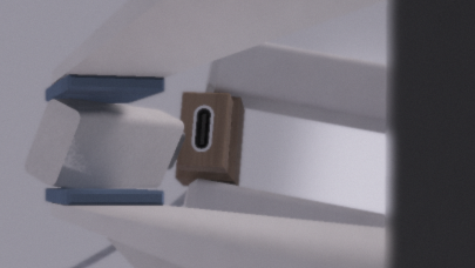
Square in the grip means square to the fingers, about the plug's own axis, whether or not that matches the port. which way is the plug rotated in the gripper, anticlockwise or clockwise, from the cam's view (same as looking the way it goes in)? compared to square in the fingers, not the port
clockwise
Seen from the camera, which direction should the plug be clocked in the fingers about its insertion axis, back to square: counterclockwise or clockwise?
counterclockwise
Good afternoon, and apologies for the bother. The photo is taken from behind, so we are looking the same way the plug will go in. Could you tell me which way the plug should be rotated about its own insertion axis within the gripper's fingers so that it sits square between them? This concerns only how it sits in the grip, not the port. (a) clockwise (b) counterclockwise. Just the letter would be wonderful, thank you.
b
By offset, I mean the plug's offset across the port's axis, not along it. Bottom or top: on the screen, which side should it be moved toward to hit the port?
top
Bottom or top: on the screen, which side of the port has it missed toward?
bottom
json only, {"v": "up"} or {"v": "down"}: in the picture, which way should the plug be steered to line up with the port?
{"v": "up"}
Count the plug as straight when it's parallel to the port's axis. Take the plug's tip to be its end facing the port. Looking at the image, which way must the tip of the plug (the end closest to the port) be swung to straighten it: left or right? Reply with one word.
left
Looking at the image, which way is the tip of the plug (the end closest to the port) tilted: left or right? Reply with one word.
right
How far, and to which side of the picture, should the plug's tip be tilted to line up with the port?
19° to the left
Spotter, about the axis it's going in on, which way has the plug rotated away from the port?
Clockwise
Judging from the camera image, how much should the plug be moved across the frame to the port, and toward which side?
4.3 mm toward the right
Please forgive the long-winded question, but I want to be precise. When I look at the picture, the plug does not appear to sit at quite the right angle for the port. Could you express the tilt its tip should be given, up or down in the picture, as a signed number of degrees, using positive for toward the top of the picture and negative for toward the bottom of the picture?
-7°
